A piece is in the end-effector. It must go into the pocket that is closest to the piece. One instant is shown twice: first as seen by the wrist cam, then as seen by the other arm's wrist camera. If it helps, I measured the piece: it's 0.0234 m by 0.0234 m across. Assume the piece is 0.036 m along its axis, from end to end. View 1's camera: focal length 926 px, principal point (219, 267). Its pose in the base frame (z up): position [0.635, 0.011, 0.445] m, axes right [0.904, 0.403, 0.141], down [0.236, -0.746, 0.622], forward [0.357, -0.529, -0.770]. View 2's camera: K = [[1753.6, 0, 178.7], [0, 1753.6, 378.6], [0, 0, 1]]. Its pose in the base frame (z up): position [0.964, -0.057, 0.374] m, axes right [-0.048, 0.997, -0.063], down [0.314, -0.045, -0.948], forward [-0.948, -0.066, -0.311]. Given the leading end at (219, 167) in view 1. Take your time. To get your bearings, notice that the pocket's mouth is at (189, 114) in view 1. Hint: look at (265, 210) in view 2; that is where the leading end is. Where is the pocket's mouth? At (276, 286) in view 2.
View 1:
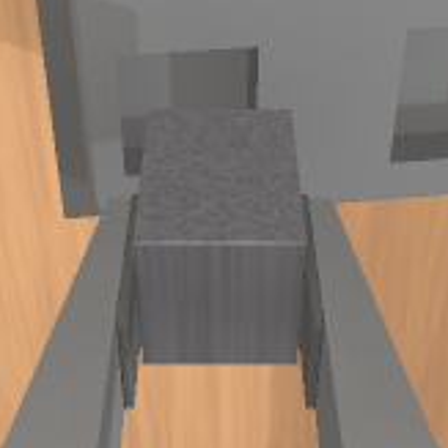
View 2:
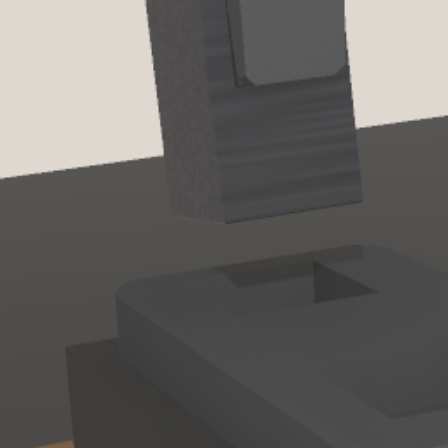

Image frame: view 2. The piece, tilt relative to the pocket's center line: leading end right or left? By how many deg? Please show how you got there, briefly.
Leading end at (265, 210)
10 mm back along its center line: (258, 147)
If it were straight, that would be at (262, 148)
The difference has a component of 4.0 px left
At about 6.31 px/mm, that's 4.0 / 6.31 = 0.6 mm
Its rear end leans asin(0.6 / 10) = 3° that way, so its leading end points right
So: 3° right
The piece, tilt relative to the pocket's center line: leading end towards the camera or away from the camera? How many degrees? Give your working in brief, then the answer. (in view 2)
Leading end at (265, 210)
10 mm back along its center line: (258, 147)
If it were straight, that would be at (262, 148)
The difference has a component of 1.5 px away from the camera
At about 1.19 px/mm, that's 1.5 / 1.19 = 1.3 mm
Its rear end leans asin(1.3 / 10) = 7° that way, so its leading end points towards the camera
So: 7° towards
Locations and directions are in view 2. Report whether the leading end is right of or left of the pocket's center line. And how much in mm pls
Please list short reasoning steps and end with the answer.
Leading end at (265, 210), pocket at (276, 286)
Gap along the axis ≈ 14.1 mm
Pushed straight in, it lands at (269, 294)
Its miss has a component of 8.0 px left
Scale that way ≈ 6.11 px/mm
Offset = 8.0 / 6.11 = 1.3 mm
So: 1.3 mm left
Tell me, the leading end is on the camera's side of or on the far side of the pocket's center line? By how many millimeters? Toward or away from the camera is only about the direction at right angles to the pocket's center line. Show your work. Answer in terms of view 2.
View 2: leading end at (265, 210), pocket at (276, 286)
View 1: leading end at (219, 167), pocket at (189, 114)
Let g be the gap along the axis, d the offset away from view 2's camera, and s the offset to the right in view 2
s ≈ -1.3 mm
In view 2 it looks 12.4 mm out along the axis: 0.96 g + 0.26 d = 12.4
In view 1 it looks 3.0 mm across the axis (right is positive): -0.83 d + 0.56 s = 3.0
Solving: g = 14.1 mm, d = -4.5 mm
So: 4.5 mm to the camera's side
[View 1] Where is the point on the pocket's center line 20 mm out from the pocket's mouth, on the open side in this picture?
(203, 173)
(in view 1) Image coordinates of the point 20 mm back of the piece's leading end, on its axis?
(219, 238)
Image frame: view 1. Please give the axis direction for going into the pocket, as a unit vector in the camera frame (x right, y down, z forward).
[-0.14, -0.62, 0.77]
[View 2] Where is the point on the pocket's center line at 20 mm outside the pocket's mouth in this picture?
(271, 167)
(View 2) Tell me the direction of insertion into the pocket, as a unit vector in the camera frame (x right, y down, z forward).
[0.06, 0.95, 0.31]
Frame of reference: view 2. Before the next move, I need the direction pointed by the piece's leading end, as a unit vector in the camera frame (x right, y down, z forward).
[0.12, 0.98, 0.18]
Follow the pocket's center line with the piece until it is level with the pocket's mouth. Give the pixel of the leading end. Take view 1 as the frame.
(209, 127)
